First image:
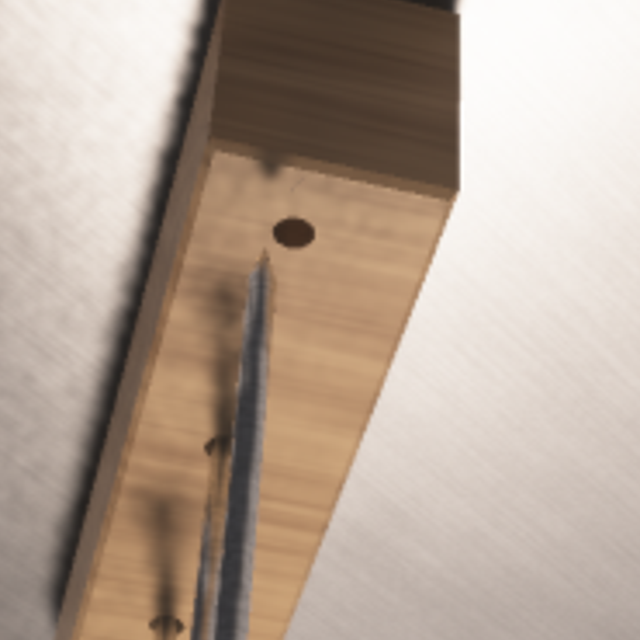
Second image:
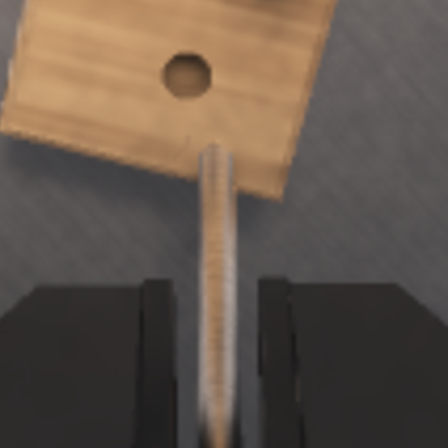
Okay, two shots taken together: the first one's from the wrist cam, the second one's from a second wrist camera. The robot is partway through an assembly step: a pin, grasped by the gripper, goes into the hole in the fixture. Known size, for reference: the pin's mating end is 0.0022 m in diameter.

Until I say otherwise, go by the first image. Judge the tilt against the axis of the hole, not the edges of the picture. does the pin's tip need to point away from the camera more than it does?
yes

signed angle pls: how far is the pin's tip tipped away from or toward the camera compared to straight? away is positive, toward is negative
-2°

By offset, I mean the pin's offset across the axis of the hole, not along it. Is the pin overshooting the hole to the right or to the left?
left

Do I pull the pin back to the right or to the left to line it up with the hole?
right

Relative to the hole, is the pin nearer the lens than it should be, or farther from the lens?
Nearer

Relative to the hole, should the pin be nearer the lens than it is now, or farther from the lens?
Farther

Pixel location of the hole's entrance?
[293, 233]

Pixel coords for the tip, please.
[264, 250]

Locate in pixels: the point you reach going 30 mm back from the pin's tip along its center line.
[236, 576]

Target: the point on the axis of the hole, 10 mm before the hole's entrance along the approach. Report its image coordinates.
[286, 324]

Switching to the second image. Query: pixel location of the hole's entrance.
[187, 76]

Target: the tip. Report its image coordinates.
[215, 144]

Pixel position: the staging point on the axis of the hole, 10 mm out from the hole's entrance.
[186, 128]

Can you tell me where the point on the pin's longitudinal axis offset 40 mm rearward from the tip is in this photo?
[219, 394]

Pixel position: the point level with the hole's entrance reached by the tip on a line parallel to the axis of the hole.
[214, 117]

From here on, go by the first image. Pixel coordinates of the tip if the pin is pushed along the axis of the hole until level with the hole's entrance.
[269, 205]

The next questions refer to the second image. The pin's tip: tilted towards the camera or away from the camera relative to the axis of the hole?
Away
